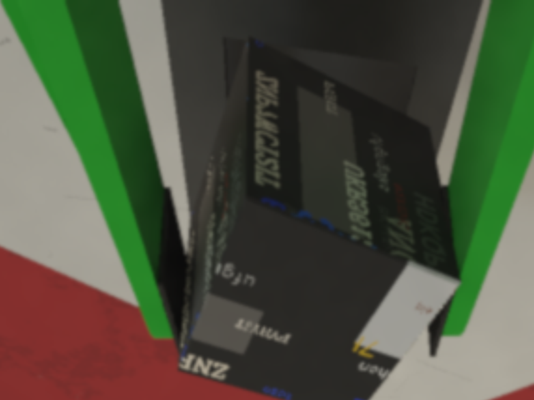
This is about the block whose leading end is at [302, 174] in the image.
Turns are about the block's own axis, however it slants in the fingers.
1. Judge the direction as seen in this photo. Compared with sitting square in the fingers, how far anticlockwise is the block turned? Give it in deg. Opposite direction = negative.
-24.7
